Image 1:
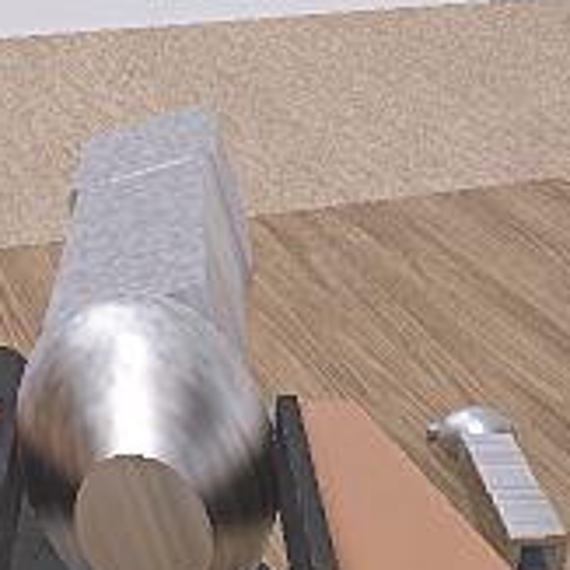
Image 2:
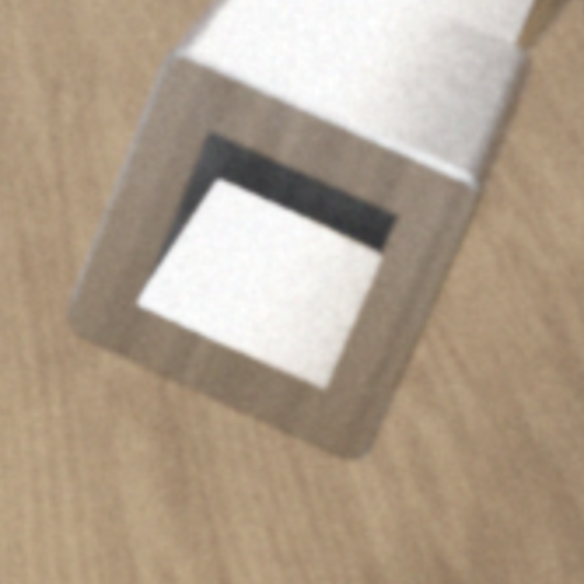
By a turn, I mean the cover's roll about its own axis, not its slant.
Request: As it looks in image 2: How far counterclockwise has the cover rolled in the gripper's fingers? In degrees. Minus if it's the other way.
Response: -17.5
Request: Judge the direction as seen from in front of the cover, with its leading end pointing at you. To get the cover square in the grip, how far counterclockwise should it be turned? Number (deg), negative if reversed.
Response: 17.5
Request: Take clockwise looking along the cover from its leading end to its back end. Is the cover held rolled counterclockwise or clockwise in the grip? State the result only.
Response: Clockwise
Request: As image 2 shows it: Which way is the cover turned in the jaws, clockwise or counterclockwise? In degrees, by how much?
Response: Clockwise, 17.5°
